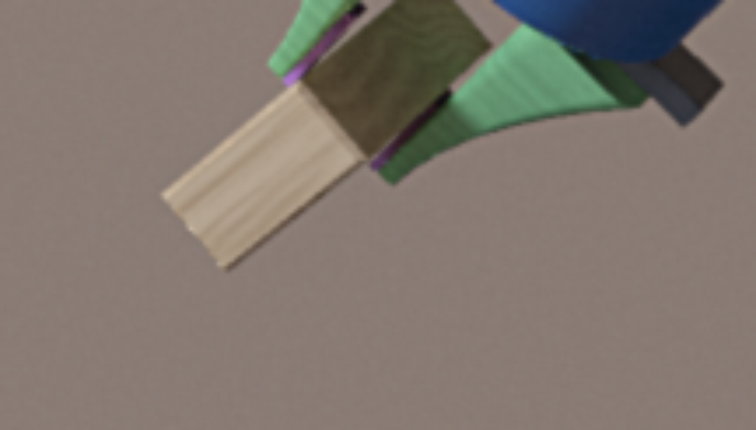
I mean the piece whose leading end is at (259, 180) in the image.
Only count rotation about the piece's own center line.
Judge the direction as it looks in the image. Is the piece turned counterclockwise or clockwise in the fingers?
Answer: Clockwise
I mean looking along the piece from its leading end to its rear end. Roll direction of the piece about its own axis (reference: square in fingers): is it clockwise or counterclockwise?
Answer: Clockwise
